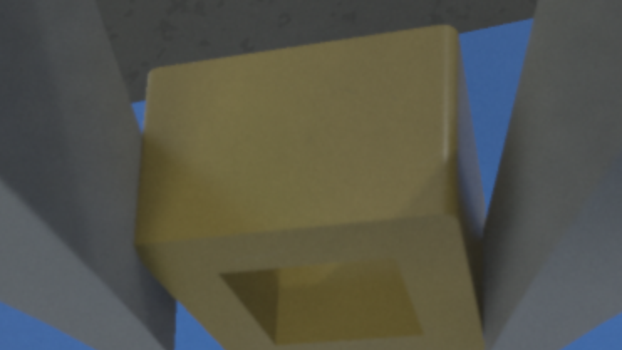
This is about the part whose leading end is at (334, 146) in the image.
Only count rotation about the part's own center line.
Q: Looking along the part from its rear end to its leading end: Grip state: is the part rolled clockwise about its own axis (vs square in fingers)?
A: no
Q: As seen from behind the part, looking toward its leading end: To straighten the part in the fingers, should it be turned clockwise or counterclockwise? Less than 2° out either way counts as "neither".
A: clockwise
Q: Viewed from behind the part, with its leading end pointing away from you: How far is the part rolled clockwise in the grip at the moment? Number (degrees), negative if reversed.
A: -13
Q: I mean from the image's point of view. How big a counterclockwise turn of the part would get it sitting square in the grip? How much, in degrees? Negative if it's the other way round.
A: -13
